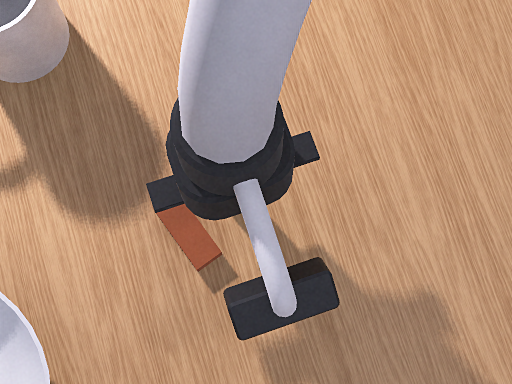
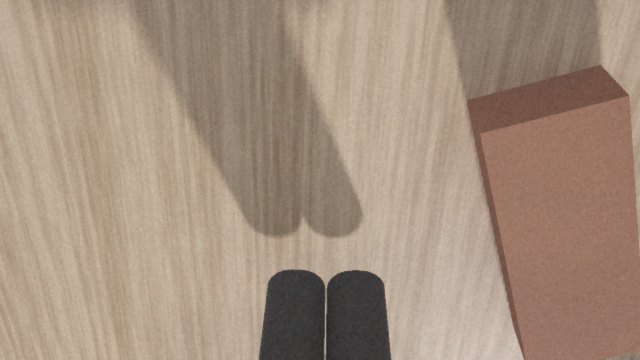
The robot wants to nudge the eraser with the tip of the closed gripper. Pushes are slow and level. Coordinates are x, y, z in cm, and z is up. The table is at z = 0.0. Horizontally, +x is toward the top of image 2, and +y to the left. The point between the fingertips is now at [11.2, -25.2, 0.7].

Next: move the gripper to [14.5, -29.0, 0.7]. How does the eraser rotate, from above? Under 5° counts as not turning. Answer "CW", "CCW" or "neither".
CW

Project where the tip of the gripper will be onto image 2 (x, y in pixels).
[572, 122]

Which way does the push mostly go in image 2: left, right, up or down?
right

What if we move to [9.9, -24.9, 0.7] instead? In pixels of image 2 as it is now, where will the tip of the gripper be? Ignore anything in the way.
[307, 338]
